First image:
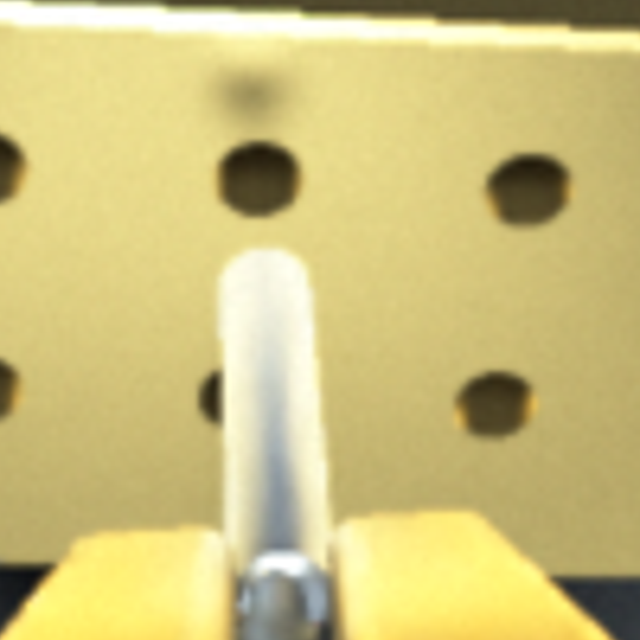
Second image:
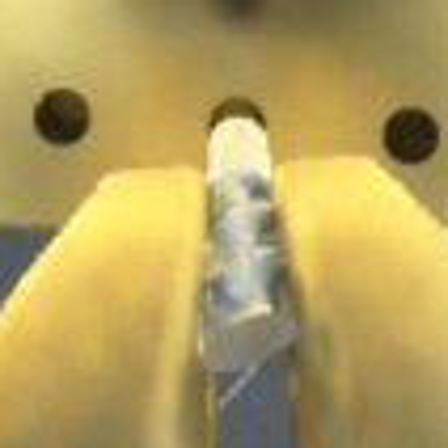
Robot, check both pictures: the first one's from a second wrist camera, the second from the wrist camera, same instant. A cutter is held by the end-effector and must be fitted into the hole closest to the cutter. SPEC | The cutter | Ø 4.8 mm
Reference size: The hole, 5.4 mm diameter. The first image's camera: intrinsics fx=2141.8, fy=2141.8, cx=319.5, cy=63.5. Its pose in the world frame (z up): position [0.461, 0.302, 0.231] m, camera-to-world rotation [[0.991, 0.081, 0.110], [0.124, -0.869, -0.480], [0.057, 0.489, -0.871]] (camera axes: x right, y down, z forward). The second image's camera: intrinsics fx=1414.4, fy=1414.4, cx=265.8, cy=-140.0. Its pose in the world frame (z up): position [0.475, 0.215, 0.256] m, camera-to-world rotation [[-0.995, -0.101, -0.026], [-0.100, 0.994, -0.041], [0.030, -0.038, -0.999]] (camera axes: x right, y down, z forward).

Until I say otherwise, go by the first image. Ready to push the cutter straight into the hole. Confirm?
Yes. It's lined up and straight, so push it straight in.
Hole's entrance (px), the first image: (258, 179)
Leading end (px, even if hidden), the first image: (264, 280)
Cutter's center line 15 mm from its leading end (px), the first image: (274, 456)
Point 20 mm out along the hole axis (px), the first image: (270, 389)
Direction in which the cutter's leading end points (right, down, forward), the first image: [-0.06, -0.49, 0.87]
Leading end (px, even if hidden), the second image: (238, 144)
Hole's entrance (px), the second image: (237, 126)
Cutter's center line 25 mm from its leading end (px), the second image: (241, 204)
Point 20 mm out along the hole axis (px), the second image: (239, 164)
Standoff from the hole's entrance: 10.3 mm
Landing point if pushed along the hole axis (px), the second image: (237, 126)
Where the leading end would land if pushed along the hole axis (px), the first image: (258, 179)
